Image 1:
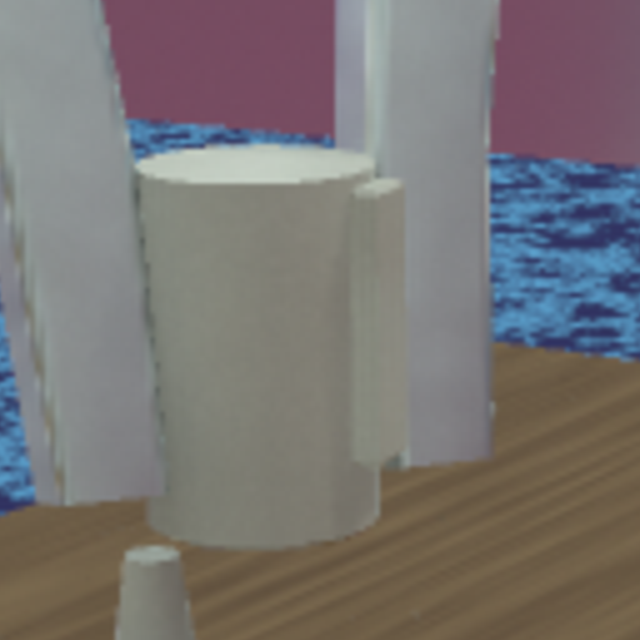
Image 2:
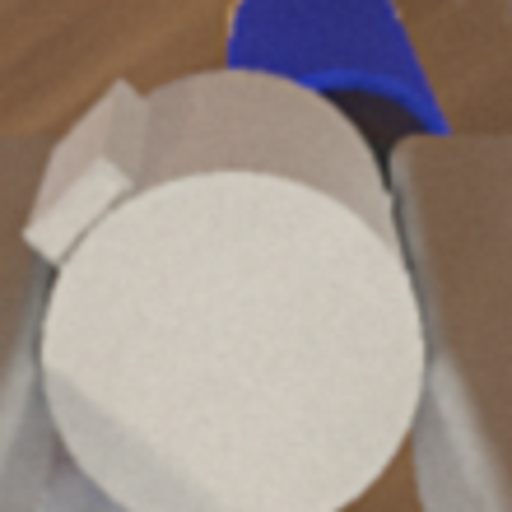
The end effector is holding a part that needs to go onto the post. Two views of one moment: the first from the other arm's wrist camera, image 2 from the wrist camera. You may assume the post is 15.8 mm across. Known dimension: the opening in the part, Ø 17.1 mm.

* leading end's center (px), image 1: (263, 518)
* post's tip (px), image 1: (151, 554)
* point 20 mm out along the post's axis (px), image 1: (143, 331)
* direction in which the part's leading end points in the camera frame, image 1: [0.00, 0.96, 0.29]
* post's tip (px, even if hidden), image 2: (363, 275)
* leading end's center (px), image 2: (232, 220)
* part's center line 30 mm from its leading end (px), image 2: (232, 352)
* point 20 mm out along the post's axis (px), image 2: (381, 362)
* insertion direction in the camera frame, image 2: [0.00, -0.18, 0.98]
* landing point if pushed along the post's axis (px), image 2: (232, 208)
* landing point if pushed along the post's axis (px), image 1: (264, 556)
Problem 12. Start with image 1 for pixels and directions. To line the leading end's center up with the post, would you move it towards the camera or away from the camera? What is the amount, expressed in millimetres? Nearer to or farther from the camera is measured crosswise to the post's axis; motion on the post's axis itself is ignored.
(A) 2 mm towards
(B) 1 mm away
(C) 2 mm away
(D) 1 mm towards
C
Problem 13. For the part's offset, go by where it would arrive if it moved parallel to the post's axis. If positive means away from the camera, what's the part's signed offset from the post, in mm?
-2 mm
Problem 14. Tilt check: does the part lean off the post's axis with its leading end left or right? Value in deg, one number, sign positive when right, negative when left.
0
